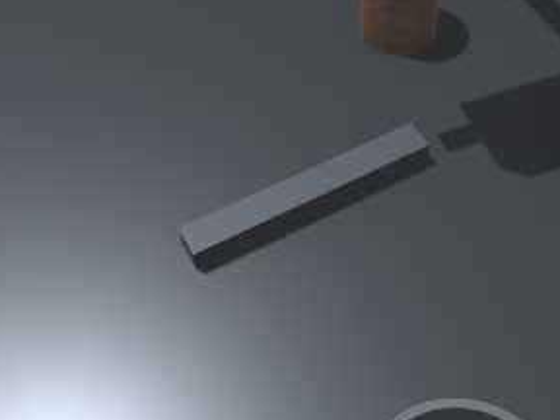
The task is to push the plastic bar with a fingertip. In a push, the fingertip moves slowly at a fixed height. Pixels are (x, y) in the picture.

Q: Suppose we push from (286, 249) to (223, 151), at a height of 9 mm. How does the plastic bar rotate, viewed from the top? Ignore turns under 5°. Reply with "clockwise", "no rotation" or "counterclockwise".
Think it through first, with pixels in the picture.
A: In the picture, it goes mostly up.
The center of mass is at (307, 193).
The push's line passes left of the center of mass.
Pushing up, left of the center of mass, turns it clockwise.
Answer: clockwise
